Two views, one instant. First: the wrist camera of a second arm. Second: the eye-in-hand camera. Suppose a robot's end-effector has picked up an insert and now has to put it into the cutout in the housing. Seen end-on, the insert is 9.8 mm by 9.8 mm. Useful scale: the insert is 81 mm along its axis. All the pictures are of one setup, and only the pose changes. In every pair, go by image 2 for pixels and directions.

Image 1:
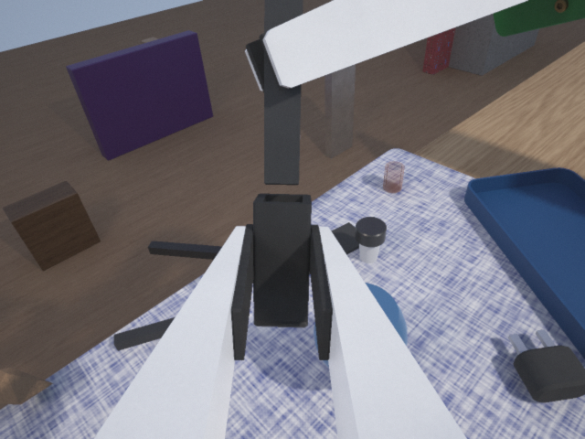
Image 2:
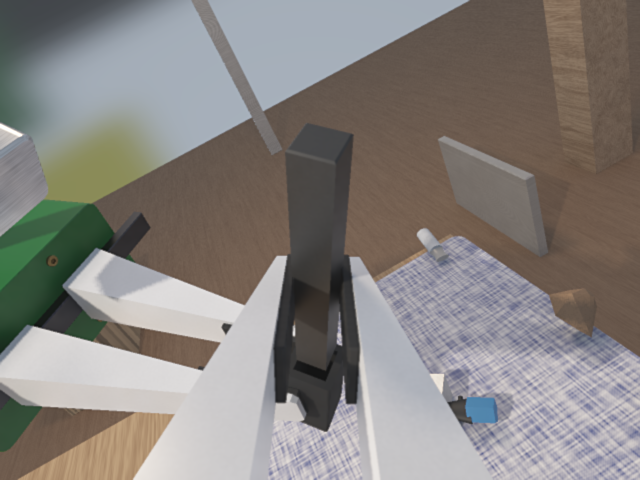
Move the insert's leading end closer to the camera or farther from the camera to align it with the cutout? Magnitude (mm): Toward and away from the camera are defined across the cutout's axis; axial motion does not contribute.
0.4 mm closer

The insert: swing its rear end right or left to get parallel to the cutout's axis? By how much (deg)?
0 deg

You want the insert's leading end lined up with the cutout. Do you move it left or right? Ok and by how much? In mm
0.3 mm left

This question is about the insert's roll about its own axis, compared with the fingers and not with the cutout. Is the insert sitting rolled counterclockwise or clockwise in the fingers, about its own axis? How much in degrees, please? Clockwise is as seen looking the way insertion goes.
21 deg clockwise

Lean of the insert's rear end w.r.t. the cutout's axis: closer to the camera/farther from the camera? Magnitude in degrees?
0 deg

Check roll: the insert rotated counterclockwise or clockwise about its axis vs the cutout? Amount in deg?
0 deg

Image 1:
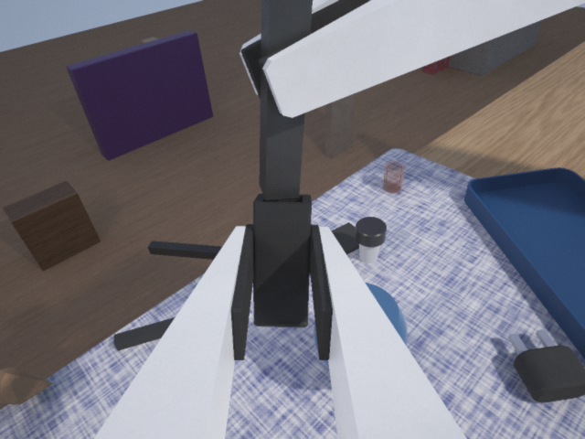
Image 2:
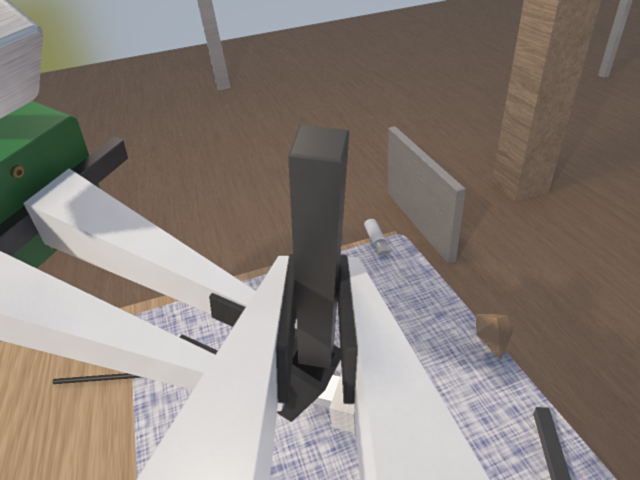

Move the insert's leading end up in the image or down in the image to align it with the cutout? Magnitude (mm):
1.3 mm down

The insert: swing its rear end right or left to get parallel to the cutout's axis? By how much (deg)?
17 deg right

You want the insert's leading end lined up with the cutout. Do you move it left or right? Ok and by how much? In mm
0.7 mm left

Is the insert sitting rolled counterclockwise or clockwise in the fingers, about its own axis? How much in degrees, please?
9 deg clockwise

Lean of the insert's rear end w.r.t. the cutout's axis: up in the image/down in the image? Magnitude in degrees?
6 deg up

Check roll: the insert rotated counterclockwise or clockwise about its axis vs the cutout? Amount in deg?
16 deg counterclockwise

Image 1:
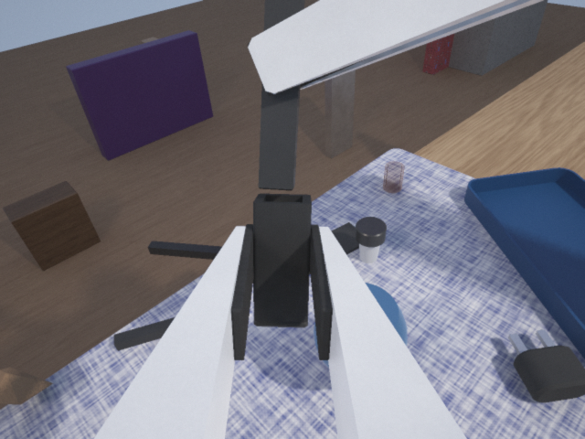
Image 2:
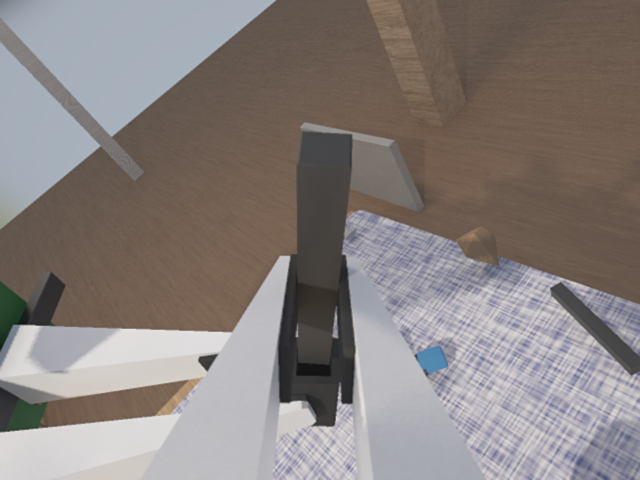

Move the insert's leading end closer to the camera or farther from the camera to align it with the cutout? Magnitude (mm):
1.9 mm closer

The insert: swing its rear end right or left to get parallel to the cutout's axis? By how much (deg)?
1 deg left

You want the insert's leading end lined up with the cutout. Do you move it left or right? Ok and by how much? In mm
0.1 mm left

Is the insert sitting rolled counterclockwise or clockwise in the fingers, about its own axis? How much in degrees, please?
2 deg clockwise

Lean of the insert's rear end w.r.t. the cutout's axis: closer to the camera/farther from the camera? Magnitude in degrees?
2 deg closer

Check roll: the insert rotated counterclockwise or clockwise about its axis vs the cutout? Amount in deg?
2 deg clockwise

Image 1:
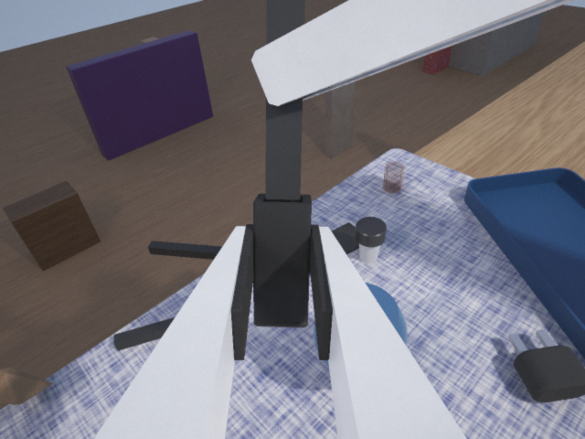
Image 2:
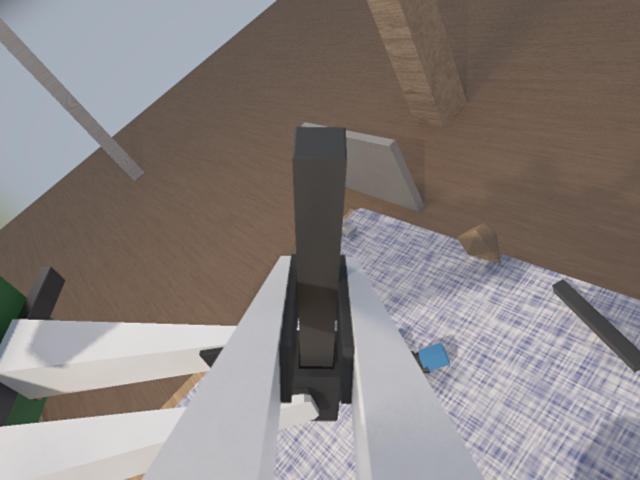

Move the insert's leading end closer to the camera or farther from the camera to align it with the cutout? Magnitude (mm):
0.0 mm

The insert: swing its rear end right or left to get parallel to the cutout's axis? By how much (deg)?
0 deg

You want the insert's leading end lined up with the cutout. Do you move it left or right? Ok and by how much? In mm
0.0 mm

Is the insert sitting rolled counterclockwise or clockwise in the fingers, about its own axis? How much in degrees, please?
0 deg

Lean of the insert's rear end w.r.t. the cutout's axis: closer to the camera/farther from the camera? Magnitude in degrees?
0 deg

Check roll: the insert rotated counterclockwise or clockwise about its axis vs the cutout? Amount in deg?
0 deg
